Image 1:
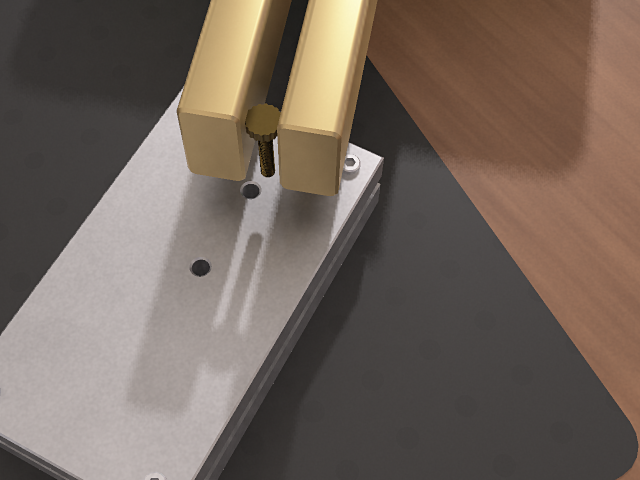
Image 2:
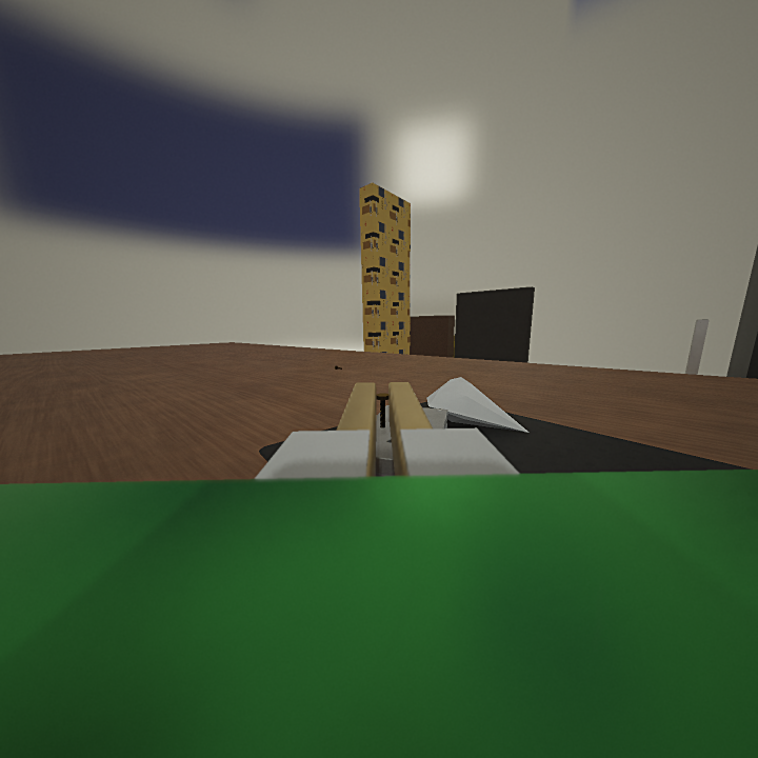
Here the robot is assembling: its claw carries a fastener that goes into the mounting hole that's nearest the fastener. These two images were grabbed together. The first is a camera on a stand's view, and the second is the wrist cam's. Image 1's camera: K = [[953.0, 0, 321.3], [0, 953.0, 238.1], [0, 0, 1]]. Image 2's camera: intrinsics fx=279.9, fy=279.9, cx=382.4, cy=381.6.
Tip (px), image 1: (268, 171)
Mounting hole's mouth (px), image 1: (250, 190)
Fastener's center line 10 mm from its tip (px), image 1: (265, 144)
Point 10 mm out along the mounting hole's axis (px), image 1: (248, 164)
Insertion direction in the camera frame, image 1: [-0.01, 0.47, 0.88]
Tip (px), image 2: (382, 427)
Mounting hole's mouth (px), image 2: (390, 440)
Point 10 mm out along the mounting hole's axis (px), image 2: (390, 423)
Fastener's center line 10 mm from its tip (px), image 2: (382, 409)
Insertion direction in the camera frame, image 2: [0.01, 0.98, 0.20]
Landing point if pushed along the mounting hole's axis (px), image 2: (383, 441)
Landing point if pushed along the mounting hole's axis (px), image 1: (269, 192)
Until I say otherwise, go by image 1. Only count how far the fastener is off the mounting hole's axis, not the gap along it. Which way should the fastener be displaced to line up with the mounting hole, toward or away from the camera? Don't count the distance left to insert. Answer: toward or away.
away
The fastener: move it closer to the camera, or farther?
Farther
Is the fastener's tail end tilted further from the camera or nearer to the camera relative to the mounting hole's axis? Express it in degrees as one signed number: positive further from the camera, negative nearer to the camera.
0
